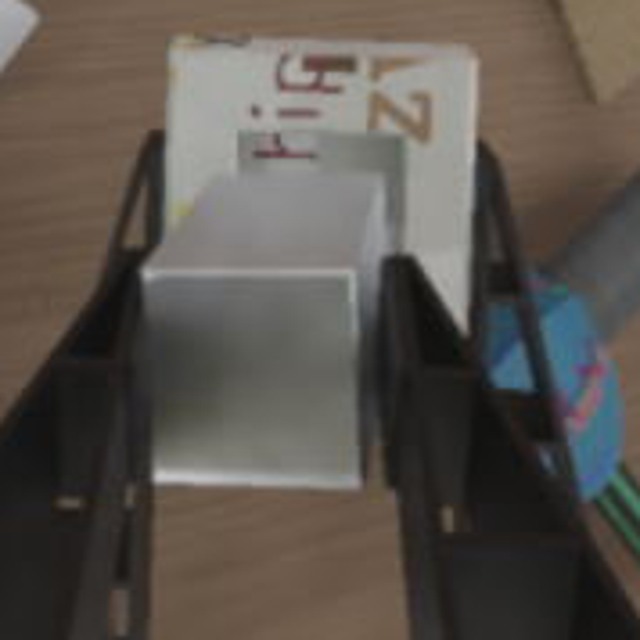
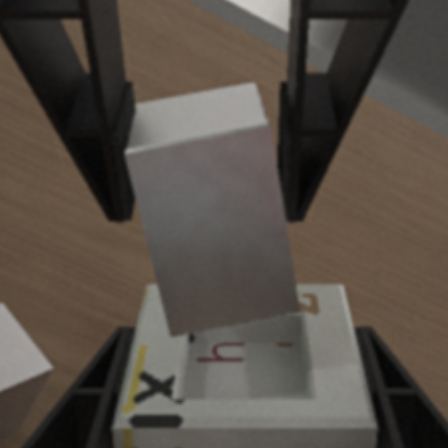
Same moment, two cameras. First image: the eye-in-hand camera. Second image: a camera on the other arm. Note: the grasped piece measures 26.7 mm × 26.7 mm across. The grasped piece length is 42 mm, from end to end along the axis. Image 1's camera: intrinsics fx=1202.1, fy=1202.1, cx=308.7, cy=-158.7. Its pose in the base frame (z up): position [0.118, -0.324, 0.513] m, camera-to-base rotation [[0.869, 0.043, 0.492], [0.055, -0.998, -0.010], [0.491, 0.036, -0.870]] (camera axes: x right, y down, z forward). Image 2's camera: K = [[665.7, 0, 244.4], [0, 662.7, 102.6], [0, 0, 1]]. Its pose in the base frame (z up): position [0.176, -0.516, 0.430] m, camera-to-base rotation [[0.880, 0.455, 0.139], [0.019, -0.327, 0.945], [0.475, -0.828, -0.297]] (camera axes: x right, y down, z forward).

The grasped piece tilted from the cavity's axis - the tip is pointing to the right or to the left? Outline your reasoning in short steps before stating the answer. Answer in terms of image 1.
Tip at (302,257)
30 mm back along its center line: (268,338)
If it were straight, that would be at (305,339)
The difference has a component of 37.2 px to the left
At about 7.6 px/mm, that's 37.2 / 7.6 = 4.9 mm
Its rear end leans asin(4.9 / 30) = 9° that way, so its tip points to the right
So: Right
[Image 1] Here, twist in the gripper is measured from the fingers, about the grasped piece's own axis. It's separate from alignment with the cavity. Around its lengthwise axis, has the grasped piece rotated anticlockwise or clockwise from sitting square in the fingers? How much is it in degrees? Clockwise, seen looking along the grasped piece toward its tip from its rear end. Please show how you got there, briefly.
Across its tip, its midline runs from (222,257) to (384,257)
Square in the fingers, that would run from (222,250) to (384,265)
So it's rolled about 5° anticlockwise
So: 5 degrees anticlockwise
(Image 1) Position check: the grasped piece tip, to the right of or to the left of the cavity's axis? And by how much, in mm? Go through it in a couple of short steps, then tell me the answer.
Tip at (302,257), cavity at (317,217)
Gap along the axis ≈ 17.4 mm
Pushed straight in, it lands at (301,221)
Its miss has a component of 16.7 px to the left
Scale that way ≈ 5.85 px/mm
Offset = 16.7 / 5.85 = 2.9 mm
So: 2.9 mm left
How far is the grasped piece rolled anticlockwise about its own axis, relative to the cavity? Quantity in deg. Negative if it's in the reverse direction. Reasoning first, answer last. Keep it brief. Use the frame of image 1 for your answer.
Across its tip, its midline runs from (222,257) to (384,257)
Matched to the cavity, that would run from (222,250) to (384,265)
So it's rolled about 5° anticlockwise
So: 5
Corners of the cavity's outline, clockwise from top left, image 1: (237,132), (403,137), (397,302), (231,298)
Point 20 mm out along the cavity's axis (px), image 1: (321,259)
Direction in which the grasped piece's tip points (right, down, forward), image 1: [0.14, -0.01, 0.99]
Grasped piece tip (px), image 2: (231,288)
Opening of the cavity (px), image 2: (244,350)
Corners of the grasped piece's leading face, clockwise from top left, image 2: (174,267), (280,246), (298,313), (173,337)
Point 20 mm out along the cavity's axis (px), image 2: (244,276)
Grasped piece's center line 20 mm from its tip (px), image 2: (215,208)
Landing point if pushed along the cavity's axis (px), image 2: (232,352)
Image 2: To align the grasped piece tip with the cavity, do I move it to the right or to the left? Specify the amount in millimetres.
2.8 mm right
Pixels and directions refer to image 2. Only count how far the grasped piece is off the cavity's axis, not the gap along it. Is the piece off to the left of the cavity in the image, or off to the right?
It's off to the left.
